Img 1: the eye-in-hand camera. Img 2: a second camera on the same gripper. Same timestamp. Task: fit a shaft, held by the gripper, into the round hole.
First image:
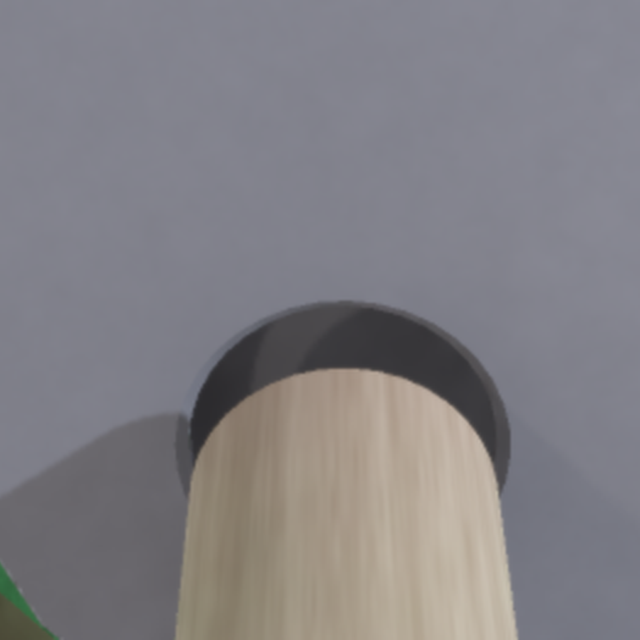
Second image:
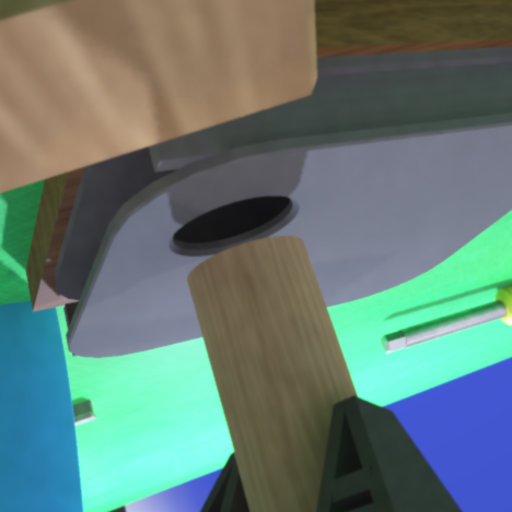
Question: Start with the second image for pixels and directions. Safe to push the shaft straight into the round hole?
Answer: Yes. It's lined up and straight, so slide it straight in.
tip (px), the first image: [343, 503]
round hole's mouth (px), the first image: [343, 449]
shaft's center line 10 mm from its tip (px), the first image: [345, 610]
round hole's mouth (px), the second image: [235, 227]
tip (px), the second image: [246, 262]
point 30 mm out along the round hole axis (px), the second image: [297, 425]
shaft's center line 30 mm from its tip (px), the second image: [311, 470]
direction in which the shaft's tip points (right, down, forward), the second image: [-0.32, -0.84, 0.43]
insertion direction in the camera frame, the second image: [-0.32, -0.84, 0.43]
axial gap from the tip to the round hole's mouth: 5.8 mm
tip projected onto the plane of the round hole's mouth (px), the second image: [235, 227]
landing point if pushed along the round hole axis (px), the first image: [342, 448]
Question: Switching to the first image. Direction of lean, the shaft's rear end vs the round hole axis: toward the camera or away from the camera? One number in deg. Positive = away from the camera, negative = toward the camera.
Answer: 0.0
